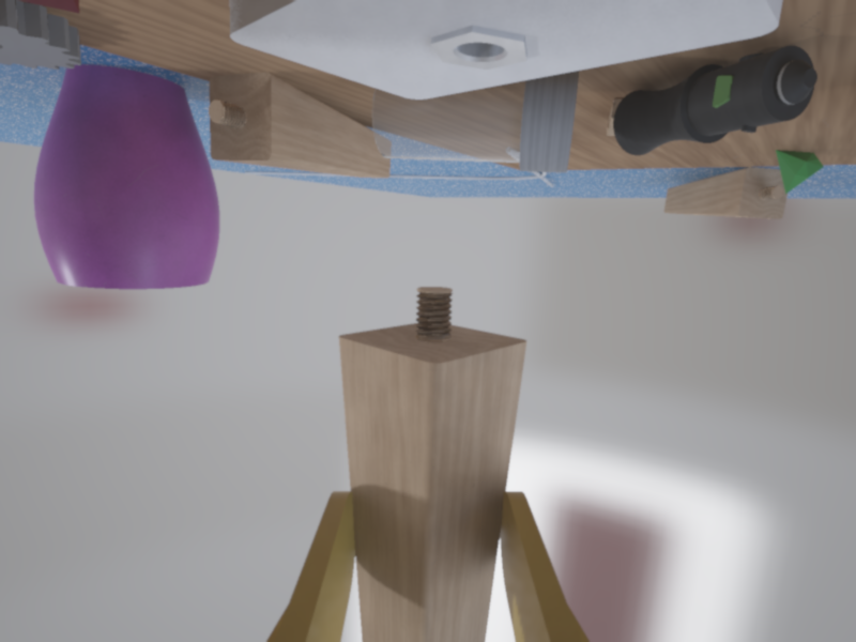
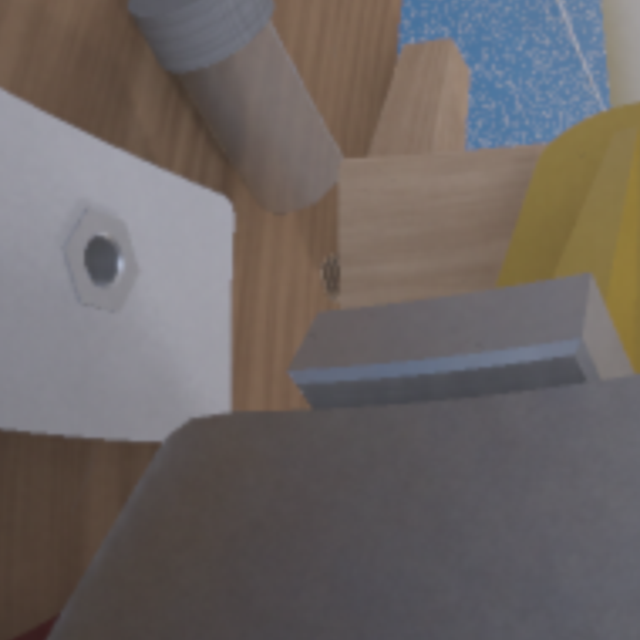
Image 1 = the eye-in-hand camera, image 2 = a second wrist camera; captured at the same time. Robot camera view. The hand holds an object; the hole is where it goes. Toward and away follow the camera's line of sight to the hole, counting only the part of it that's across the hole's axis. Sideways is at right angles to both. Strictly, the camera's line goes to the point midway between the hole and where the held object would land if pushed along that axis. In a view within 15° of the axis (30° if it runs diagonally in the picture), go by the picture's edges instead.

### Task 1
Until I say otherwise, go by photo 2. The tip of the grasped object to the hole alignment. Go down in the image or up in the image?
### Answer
Up
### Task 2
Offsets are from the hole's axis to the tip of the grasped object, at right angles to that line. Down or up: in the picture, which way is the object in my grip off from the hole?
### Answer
down
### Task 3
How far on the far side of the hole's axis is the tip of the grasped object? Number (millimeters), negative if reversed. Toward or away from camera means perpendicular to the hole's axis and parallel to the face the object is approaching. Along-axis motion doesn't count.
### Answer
5.3
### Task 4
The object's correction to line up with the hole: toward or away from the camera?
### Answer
Toward
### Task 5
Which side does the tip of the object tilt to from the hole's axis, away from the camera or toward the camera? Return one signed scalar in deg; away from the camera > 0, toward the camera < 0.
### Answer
1.6
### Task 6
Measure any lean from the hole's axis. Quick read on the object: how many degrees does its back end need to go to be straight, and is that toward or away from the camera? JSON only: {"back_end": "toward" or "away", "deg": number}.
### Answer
{"back_end": "away", "deg": 1.6}
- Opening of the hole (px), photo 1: x=480, y=52
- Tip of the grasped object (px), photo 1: x=434, y=288
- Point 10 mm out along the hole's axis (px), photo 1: x=475, y=108
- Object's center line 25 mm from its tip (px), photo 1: x=431, y=399
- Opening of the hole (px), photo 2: x=104, y=260
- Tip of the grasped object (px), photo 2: x=332, y=278
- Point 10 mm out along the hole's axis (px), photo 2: x=143, y=261
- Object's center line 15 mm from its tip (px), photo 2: x=415, y=272
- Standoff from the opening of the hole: 46.1 mm
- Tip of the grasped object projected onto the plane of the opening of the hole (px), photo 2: x=124, y=278
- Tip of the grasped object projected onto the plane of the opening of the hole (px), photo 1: x=450, y=55
